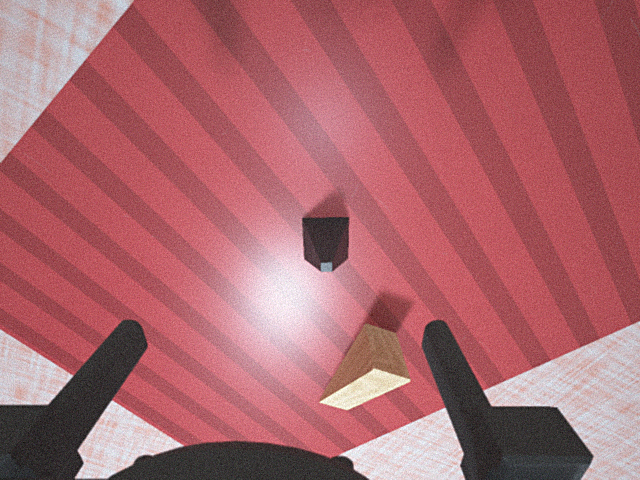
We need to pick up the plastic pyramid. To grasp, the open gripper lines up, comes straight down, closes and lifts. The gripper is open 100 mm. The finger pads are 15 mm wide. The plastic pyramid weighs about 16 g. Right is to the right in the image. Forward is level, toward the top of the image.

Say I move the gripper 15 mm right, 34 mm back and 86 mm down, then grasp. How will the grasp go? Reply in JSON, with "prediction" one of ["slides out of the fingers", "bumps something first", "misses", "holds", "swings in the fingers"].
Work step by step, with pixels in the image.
Open fingertips: [249, 280] and [399, 280]
Their height above the table: 25 mm
Way in: clear.
Between the pads: nothing. They close 3 mm to the side of it.
Answer: {"prediction": "misses"}

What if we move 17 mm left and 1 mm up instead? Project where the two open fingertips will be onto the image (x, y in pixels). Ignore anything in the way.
[101, 333] and [375, 334]

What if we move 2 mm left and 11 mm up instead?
[123, 355] and [423, 356]

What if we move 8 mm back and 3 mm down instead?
[157, 343] and [415, 343]

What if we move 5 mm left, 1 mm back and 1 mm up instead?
[134, 337] and [408, 338]
